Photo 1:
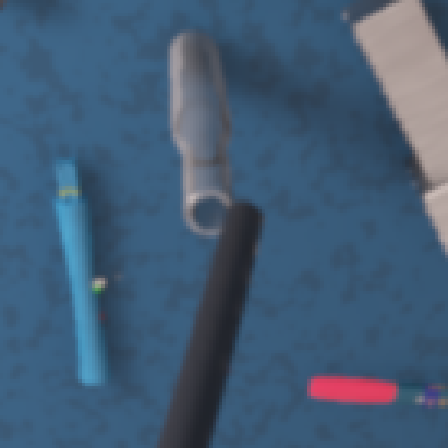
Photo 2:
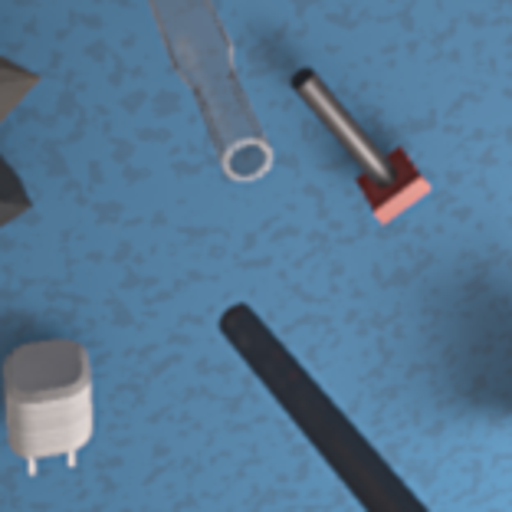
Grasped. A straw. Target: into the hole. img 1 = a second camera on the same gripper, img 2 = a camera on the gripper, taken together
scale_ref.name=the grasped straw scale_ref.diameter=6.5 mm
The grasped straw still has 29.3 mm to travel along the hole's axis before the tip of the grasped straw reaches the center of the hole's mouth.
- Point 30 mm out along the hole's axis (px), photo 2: (291, 260)
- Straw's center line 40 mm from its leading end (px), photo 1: (196, 401)
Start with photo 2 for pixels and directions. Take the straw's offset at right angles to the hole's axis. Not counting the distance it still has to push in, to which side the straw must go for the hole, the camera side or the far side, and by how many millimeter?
To the camera side, 8.2 mm.
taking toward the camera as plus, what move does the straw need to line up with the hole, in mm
+8.2 mm
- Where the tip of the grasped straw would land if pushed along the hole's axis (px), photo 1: (232, 147)
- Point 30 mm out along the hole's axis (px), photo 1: (217, 295)
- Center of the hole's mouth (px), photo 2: (247, 160)
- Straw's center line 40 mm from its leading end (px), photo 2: (370, 479)
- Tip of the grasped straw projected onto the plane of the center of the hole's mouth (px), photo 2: (200, 215)
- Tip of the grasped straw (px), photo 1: (244, 218)
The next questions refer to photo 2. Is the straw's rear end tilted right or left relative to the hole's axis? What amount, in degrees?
Right, 15.2°
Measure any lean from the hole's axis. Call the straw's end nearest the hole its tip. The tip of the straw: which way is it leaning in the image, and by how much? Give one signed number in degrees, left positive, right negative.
15.2°
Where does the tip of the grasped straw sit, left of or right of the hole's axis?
Left
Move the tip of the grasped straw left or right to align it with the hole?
Right
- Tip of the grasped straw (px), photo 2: (235, 319)
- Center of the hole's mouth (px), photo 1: (210, 214)
